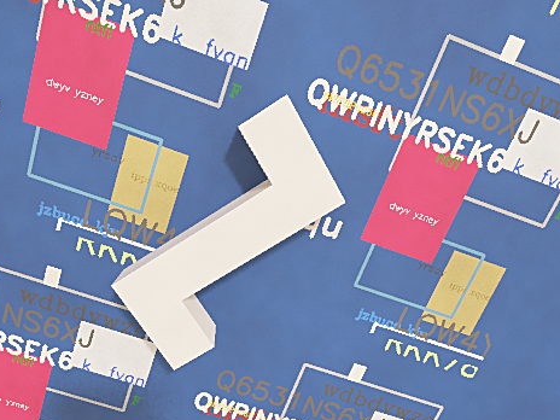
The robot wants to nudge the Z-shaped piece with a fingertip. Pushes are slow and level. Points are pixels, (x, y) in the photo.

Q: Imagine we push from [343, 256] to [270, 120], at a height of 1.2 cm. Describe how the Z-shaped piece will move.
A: It slides, and turns counterclockwise by about 35° (seen from above).
